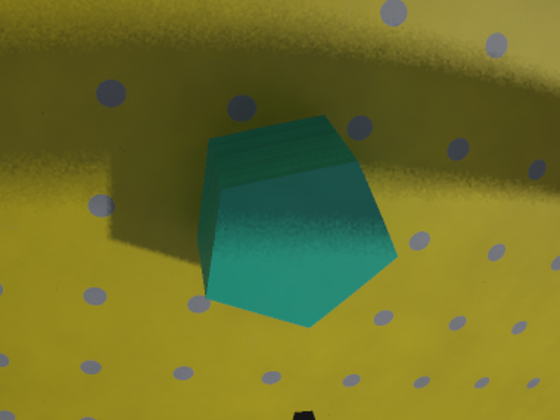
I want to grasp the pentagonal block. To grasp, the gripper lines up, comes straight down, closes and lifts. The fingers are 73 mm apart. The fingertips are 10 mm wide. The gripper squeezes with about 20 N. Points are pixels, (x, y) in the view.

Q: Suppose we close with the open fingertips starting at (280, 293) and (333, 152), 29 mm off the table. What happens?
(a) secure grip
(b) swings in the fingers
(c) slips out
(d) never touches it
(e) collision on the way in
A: e
